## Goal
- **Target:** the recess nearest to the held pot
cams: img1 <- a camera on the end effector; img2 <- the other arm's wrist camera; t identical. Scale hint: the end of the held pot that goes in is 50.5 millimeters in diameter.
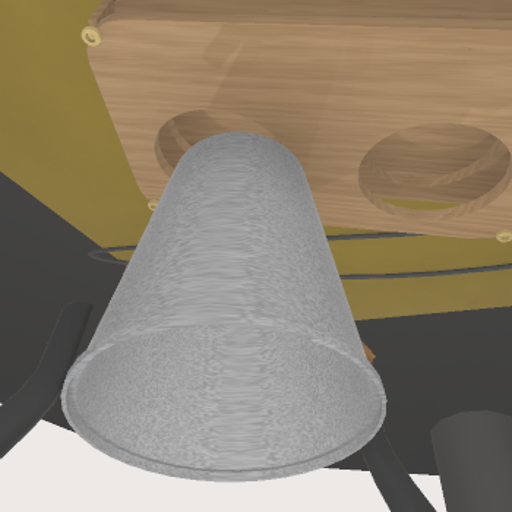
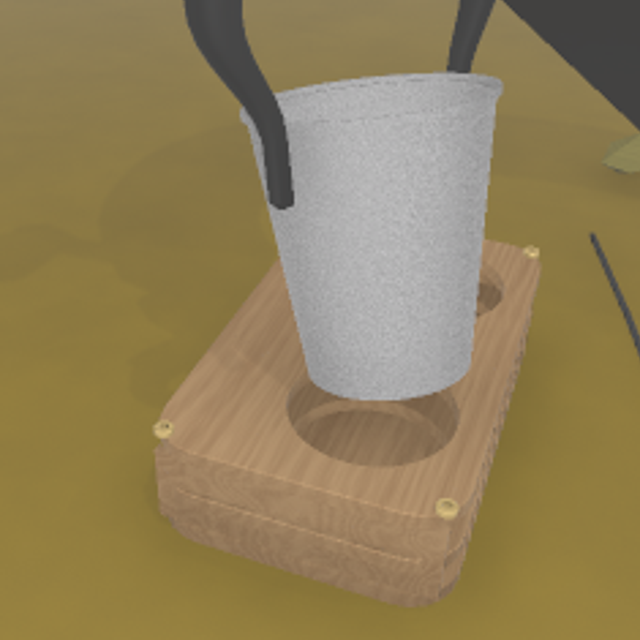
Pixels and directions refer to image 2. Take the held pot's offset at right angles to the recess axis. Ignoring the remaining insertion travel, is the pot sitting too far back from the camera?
Yes.
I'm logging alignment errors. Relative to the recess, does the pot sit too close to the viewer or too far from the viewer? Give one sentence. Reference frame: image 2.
It sits too far from the viewer.
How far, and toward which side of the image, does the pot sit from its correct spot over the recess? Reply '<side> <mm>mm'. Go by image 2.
right 3.8mm
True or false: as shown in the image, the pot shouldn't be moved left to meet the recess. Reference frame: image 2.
False
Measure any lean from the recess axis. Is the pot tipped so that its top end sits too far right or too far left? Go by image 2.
left
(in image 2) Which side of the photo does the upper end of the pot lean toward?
The left.
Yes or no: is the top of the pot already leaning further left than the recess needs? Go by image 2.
yes
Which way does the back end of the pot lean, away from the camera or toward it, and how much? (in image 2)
Away from the camera, 11 degrees.
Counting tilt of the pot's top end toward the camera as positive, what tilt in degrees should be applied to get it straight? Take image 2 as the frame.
11°
